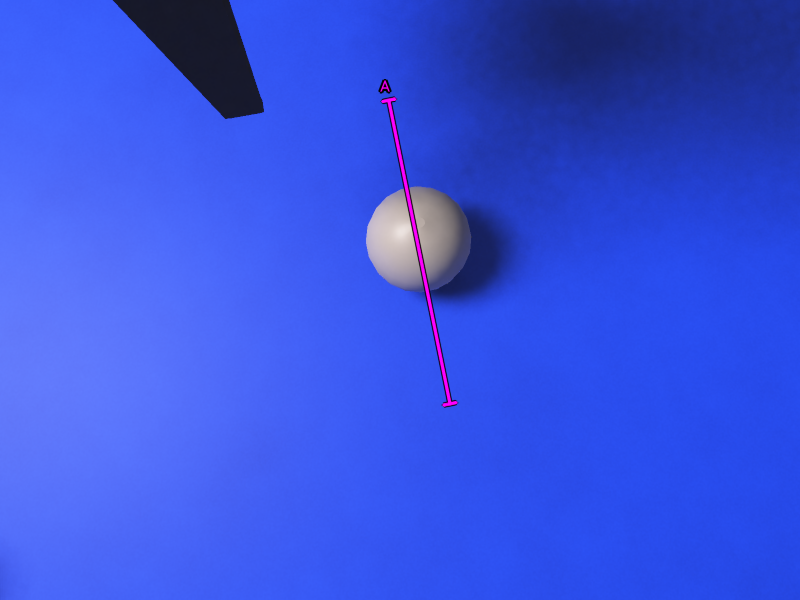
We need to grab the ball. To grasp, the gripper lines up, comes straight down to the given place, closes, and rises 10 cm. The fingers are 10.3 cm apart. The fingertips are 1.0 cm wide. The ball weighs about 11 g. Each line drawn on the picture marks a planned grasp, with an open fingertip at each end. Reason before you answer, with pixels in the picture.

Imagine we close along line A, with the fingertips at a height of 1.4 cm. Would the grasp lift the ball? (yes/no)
Open fingertips: [388, 100] and [450, 403]
Way in: clear.
The fingers overlap it by 1.9 cm from their tips.
Width at the pads: 3.2 cm
Once gripped, the pads press on it head-on.
Weight: about 11 g
Center of mass: [418, 239], 0.0 cm horizontally from the middle of where it's gripped
The pads can hold that.
Answer: yes
